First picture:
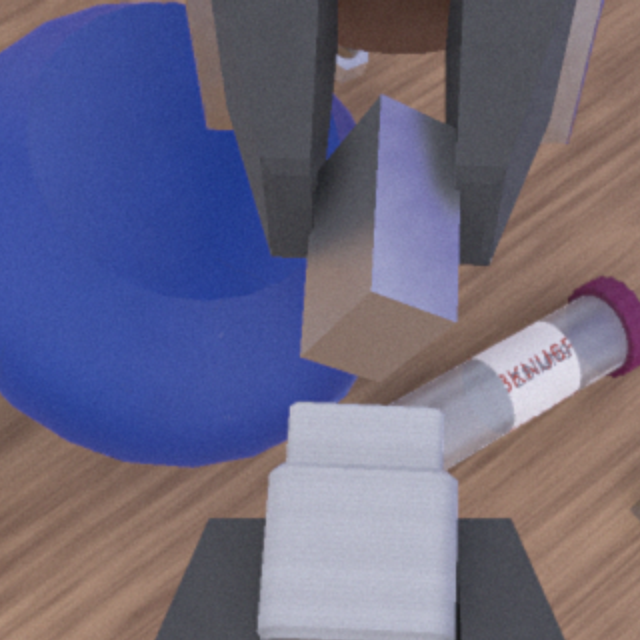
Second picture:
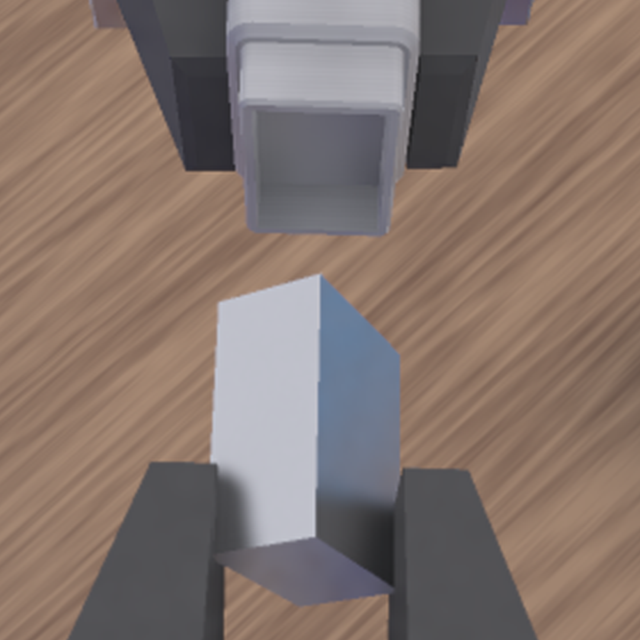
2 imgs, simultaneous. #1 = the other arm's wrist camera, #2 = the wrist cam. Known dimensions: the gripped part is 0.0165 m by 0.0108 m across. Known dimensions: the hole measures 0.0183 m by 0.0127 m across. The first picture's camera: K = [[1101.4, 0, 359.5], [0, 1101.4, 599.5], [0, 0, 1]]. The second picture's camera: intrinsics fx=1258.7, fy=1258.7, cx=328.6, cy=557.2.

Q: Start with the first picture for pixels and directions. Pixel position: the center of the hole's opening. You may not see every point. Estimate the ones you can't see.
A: (366, 448)
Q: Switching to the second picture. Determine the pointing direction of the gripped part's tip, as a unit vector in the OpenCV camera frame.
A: [0.02, -0.94, 0.33]
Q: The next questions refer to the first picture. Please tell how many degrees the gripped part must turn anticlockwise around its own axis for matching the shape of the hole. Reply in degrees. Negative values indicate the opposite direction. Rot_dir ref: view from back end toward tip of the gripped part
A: -30
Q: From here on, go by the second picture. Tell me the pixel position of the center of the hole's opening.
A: (319, 175)
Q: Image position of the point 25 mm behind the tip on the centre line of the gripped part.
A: (306, 573)
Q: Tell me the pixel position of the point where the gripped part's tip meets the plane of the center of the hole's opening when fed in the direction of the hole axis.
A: (315, 198)
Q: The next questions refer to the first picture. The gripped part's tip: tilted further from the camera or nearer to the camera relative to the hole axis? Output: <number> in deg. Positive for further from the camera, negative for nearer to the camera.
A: 0
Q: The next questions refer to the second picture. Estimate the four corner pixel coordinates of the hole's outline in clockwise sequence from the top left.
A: (251, 111), (390, 115), (378, 231), (257, 228)
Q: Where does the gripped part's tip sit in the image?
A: (312, 329)
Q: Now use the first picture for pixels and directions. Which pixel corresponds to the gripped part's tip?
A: (375, 340)
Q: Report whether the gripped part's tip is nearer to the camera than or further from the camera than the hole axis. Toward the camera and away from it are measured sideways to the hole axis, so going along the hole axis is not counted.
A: further
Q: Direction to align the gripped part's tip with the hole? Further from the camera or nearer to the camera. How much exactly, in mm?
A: nearer, 3.7 mm
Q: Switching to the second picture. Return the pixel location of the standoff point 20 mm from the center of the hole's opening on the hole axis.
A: (315, 356)
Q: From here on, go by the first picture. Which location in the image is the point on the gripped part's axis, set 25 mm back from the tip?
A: (384, 155)
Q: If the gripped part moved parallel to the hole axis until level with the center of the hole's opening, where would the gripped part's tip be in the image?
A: (369, 462)
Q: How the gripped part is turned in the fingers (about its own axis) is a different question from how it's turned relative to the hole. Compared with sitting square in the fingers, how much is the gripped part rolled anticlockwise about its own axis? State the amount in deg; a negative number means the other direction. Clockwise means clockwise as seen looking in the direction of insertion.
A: 30
